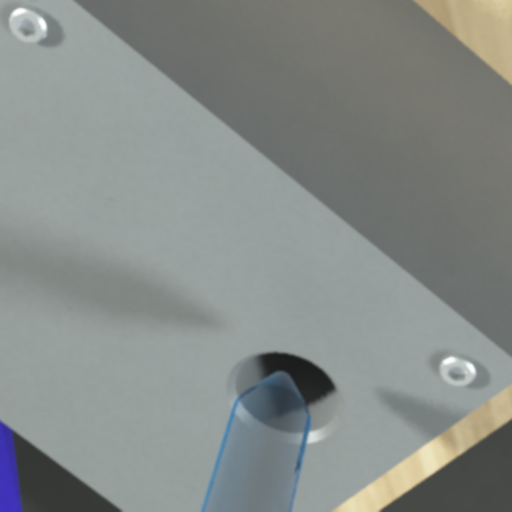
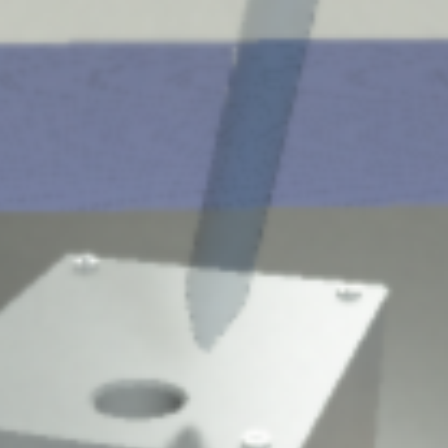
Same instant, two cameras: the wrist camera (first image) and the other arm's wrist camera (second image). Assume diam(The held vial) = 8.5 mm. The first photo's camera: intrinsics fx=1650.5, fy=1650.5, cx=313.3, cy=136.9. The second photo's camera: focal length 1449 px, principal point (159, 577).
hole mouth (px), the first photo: (285, 398)
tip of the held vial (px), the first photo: (281, 379)
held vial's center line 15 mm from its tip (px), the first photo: (260, 460)
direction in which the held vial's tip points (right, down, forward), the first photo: [0.13, -0.41, 0.90]
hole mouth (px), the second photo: (138, 398)
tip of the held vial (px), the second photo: (203, 347)
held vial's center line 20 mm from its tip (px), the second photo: (235, 207)
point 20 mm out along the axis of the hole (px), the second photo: (136, 258)
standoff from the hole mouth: 6.7 mm
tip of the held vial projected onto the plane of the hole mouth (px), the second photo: (202, 392)
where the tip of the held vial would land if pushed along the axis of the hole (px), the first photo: (296, 339)
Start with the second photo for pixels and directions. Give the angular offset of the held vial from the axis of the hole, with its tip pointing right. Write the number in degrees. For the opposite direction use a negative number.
-11.0
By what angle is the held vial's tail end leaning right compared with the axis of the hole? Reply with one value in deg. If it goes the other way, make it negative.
11.0
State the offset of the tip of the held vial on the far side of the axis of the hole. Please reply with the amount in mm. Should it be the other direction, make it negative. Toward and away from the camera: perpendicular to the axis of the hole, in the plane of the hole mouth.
2.1
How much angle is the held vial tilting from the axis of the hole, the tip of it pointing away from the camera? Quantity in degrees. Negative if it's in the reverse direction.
1.9
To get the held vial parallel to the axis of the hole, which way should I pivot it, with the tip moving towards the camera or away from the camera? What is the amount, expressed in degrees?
1.9° towards
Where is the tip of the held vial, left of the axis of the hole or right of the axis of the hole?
right
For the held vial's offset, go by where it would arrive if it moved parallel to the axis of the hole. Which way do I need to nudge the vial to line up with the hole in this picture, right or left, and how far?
Left, 9.0 mm
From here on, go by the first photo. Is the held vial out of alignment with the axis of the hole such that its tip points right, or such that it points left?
left
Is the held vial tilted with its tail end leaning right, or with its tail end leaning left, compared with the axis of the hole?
right
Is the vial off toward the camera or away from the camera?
toward the camera
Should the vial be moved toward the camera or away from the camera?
away from the camera
